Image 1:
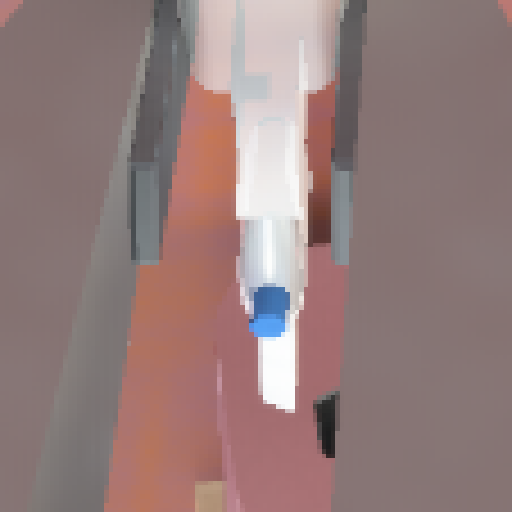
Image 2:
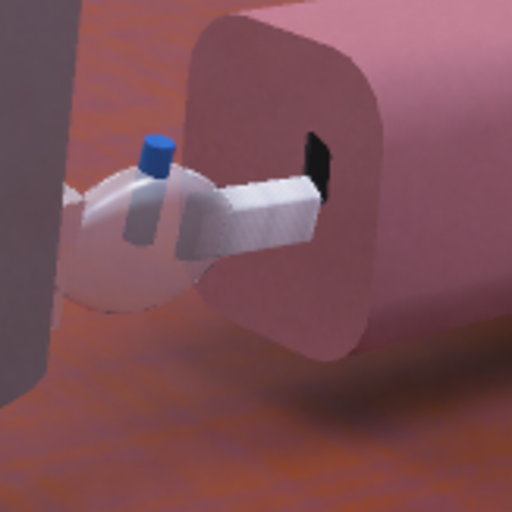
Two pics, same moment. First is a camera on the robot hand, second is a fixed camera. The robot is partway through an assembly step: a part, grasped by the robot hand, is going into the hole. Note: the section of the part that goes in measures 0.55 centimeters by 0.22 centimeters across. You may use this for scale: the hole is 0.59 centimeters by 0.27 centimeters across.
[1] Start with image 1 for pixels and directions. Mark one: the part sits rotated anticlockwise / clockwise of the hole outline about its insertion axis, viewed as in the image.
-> clockwise
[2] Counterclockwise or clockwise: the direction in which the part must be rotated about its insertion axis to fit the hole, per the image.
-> counterclockwise
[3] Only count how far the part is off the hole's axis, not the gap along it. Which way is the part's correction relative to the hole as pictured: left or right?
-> Right
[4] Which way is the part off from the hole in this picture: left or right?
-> left
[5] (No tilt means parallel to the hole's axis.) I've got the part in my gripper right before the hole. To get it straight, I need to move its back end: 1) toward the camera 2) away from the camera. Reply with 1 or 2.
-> 2
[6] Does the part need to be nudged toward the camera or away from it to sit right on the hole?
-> Toward it
